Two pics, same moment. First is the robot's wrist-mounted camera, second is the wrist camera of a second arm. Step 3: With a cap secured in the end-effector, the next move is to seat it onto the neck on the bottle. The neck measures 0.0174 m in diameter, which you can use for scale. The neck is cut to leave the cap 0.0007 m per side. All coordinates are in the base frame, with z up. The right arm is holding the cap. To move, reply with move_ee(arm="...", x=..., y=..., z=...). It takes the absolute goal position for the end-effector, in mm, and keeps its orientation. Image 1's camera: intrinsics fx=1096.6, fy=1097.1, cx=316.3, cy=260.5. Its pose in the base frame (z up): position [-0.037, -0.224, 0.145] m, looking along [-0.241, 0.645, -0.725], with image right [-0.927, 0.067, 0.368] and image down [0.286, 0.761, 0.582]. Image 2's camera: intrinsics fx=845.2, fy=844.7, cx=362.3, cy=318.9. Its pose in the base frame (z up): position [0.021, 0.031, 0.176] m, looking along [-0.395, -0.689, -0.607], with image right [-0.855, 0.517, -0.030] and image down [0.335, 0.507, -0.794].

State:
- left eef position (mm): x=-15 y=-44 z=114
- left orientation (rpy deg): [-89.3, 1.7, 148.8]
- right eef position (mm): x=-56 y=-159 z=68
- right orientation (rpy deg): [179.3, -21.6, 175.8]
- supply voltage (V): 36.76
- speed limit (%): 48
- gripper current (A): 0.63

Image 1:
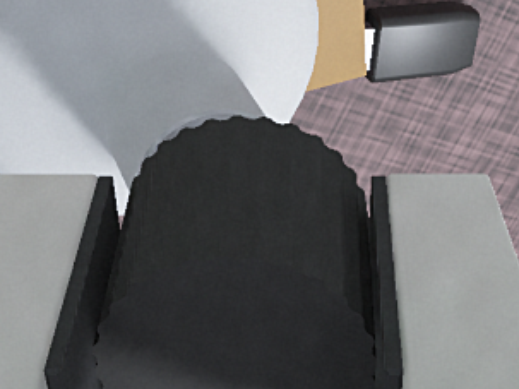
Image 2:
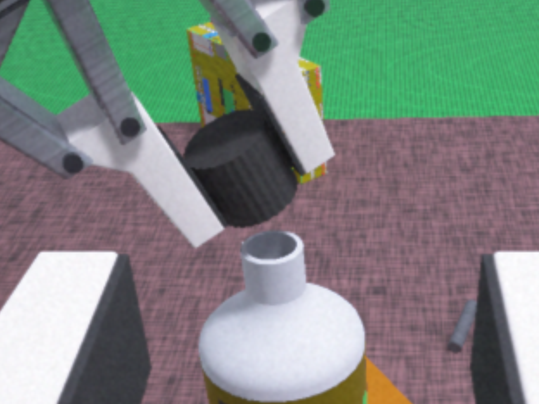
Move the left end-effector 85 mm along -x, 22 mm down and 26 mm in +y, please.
move_ee(arm="left", x=-100, y=-18, z=92)
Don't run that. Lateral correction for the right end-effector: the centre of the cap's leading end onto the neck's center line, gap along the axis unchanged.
move_ee(arm="right", x=-56, y=-155, z=68)
